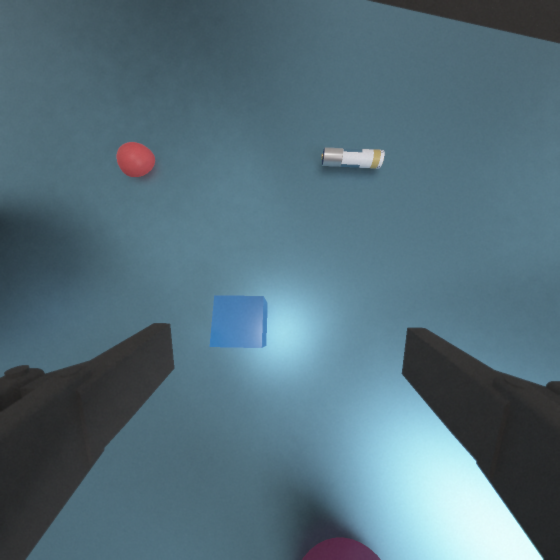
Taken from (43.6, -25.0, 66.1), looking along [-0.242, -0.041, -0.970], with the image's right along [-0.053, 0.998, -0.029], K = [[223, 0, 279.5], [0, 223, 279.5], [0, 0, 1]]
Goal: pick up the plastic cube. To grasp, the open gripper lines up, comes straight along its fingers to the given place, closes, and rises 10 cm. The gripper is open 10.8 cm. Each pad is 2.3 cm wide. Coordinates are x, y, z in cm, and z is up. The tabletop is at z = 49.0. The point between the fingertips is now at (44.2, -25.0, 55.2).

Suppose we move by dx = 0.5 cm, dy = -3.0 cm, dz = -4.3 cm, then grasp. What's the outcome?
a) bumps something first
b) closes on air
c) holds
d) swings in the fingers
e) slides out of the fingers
c

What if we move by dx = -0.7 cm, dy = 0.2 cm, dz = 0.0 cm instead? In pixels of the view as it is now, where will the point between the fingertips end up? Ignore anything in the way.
(291, 333)
